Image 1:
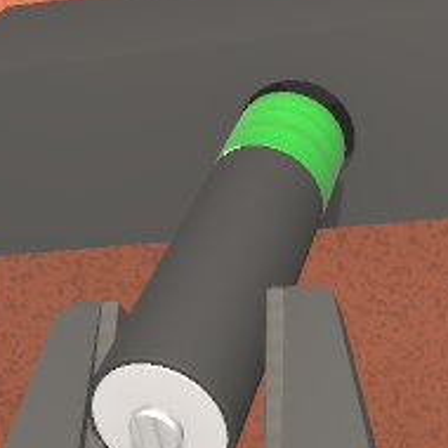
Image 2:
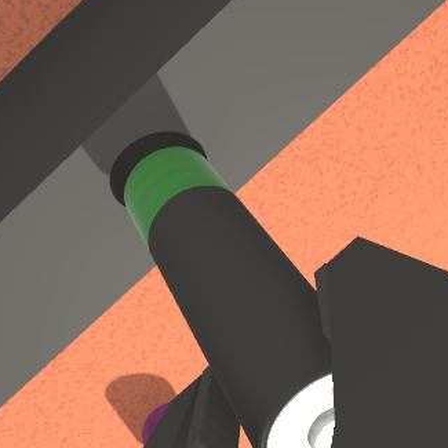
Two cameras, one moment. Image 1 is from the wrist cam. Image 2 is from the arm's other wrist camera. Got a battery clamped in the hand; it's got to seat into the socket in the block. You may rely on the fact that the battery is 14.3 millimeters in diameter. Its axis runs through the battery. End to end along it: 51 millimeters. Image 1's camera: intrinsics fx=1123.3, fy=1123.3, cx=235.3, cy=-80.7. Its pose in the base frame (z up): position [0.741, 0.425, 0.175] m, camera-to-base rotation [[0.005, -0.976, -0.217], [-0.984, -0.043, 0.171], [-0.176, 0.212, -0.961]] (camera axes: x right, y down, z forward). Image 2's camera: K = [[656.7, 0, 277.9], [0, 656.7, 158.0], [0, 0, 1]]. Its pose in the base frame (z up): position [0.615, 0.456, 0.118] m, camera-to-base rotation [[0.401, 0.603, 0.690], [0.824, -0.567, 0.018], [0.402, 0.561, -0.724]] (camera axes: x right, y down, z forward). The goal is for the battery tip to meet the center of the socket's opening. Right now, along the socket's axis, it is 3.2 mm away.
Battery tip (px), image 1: [291, 139]
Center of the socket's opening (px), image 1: [295, 136]
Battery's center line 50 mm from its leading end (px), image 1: [158, 424]
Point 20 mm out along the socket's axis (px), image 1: [274, 205]
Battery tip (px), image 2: [169, 188]
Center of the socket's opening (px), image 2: [159, 173]
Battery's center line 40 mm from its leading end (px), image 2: [282, 356]
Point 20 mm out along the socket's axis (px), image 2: [199, 258]
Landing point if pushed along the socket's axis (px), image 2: [163, 176]
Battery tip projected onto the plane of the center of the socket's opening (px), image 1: [294, 130]
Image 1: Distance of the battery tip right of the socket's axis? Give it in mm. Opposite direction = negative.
-0.4
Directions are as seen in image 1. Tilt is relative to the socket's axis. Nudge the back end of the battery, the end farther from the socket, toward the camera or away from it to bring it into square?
Toward the camera
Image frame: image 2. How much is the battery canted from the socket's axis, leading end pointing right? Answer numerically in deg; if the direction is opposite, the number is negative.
-4
